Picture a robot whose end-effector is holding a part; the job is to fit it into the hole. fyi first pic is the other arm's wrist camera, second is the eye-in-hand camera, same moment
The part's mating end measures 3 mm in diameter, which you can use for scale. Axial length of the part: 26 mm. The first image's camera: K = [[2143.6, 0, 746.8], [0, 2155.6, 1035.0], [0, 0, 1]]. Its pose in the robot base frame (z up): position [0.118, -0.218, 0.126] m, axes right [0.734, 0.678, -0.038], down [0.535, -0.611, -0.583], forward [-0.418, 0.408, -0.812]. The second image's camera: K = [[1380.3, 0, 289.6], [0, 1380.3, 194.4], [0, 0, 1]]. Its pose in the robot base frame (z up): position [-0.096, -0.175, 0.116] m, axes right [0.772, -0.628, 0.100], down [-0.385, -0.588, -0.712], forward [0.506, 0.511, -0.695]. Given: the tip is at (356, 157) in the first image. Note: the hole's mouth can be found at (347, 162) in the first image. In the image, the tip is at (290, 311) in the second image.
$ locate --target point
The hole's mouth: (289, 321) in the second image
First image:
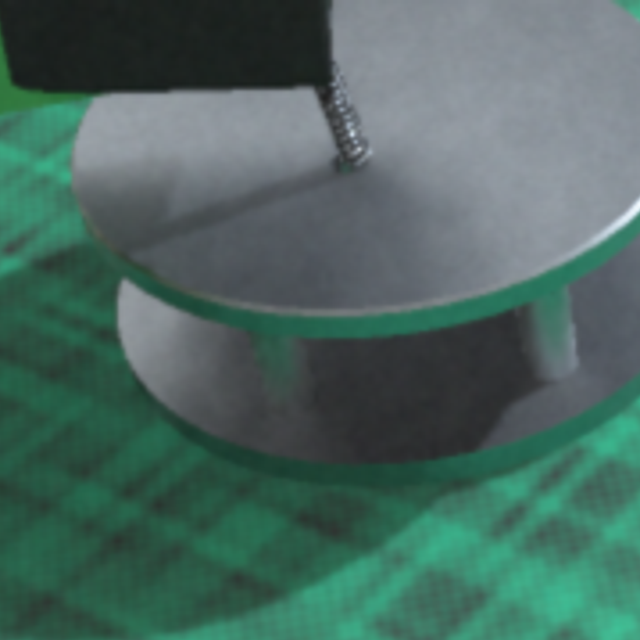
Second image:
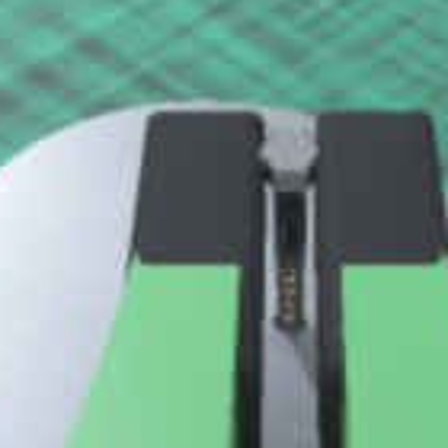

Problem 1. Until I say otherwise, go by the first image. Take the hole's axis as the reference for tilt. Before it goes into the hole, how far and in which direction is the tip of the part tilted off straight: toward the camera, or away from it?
7° toward the camera
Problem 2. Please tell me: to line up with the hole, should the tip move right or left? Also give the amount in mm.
left, 0.9 mm
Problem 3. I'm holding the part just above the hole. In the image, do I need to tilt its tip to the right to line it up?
No
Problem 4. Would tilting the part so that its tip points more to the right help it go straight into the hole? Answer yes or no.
no
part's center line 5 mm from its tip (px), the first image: (336, 105)
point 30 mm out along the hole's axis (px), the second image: (326, 82)
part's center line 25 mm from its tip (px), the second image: (290, 156)
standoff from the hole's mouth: 0.4 mm
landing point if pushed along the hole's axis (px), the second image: (289, 314)
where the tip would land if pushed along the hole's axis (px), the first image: (357, 161)
